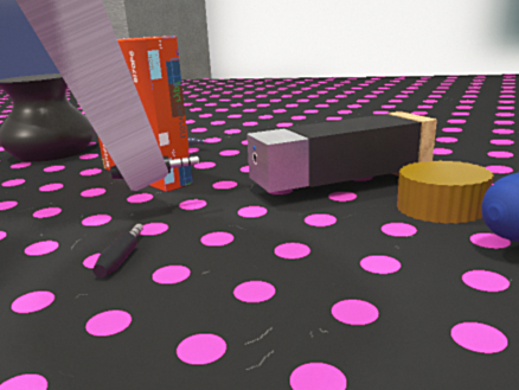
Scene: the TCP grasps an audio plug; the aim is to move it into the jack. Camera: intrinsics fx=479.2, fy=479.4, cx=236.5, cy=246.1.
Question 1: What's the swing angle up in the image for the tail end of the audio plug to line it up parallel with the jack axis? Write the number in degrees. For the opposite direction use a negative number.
0.0
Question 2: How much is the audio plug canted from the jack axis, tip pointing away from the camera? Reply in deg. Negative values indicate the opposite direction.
0.0
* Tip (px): (198, 160)
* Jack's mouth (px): (255, 158)
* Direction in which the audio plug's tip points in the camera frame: [0.95, -0.19, 0.26]
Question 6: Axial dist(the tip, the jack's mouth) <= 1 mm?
No
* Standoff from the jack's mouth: 27.6 mm
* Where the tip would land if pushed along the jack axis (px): (254, 152)
